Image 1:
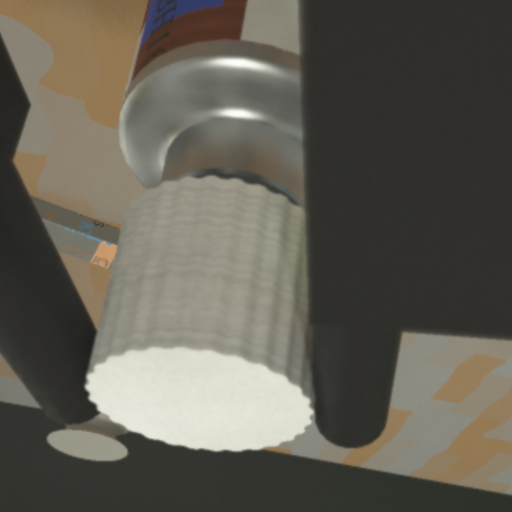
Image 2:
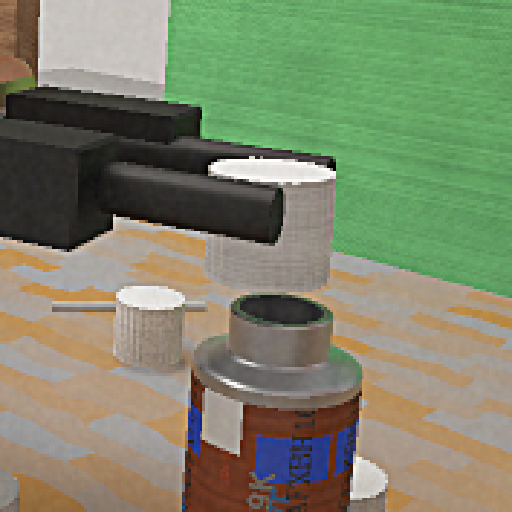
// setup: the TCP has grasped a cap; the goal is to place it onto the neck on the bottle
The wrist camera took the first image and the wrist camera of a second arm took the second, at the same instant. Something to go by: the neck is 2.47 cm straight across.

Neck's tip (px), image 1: (234, 225)
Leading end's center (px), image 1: (225, 247)
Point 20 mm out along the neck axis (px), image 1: (216, 337)
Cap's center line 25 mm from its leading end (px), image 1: (201, 399)
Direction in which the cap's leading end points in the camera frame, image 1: [0.08, -0.89, 0.45]
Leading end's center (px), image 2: (265, 275)
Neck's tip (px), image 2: (281, 309)
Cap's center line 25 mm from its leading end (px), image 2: (272, 173)
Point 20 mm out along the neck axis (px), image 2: (288, 228)
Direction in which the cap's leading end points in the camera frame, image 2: [-0.03, 0.98, 0.20]
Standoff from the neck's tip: 7.6 mm
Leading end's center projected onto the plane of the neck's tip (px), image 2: (263, 305)
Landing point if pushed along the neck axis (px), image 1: (232, 206)
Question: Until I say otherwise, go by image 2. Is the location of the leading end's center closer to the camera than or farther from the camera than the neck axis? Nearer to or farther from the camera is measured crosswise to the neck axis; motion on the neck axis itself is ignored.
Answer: Farther
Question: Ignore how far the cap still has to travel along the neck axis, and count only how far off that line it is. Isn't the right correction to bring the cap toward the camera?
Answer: Yes
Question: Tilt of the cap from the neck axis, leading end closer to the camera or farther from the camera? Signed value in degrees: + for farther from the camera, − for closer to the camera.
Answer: -1
